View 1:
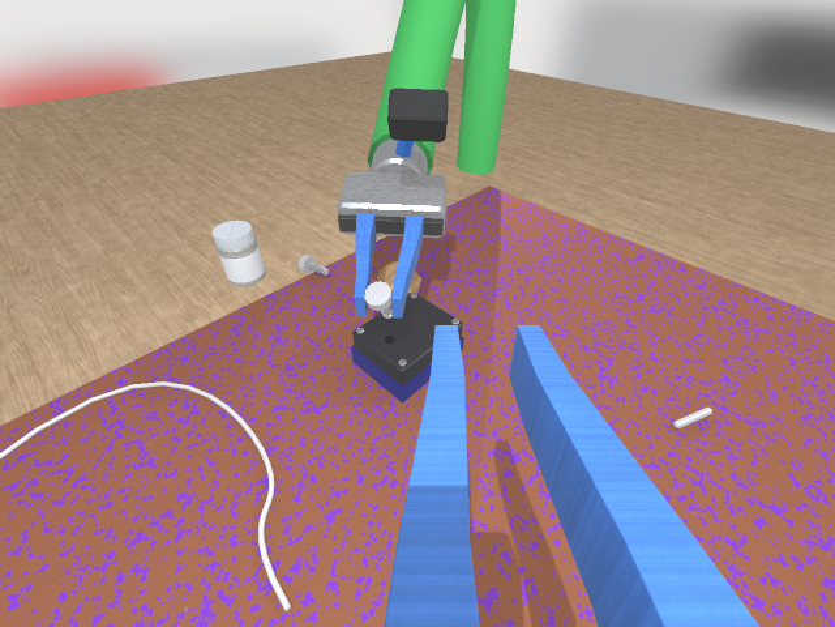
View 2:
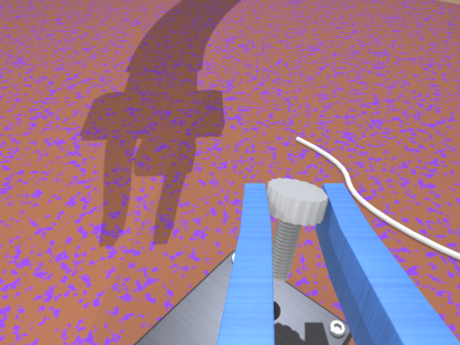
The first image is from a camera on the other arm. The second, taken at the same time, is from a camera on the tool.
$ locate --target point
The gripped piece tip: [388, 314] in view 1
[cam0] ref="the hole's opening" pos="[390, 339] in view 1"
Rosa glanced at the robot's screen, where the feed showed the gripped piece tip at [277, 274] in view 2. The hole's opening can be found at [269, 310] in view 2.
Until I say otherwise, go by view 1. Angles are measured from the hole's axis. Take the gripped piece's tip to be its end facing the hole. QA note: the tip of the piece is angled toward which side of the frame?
Right

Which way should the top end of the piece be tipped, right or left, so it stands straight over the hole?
It should be tipped right.

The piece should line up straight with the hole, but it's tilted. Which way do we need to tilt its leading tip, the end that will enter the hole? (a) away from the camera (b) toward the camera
b

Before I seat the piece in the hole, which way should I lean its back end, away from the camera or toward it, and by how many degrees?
Away from the camera, by 20 degrees.

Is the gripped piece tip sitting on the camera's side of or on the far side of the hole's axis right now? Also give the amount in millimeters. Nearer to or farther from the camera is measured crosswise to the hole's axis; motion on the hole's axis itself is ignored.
Far side, 1.5 mm

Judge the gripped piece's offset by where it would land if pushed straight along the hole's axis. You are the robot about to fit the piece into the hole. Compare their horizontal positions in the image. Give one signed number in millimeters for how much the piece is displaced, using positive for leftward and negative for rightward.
+0.6 mm

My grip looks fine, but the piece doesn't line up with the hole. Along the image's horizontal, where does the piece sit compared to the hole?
To the left of it.
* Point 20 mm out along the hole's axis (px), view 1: [389, 321]
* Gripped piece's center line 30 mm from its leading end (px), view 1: [378, 294]
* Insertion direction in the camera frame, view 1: [-0.02, 0.74, 0.67]
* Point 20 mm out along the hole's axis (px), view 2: [272, 280]
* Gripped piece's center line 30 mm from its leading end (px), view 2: [297, 193]
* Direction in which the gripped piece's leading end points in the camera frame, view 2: [-0.17, 0.93, 0.31]
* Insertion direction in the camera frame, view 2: [0.00, 0.76, 0.65]
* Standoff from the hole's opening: 25.7 mm
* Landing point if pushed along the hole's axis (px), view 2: [271, 313]
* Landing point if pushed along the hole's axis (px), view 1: [389, 338]
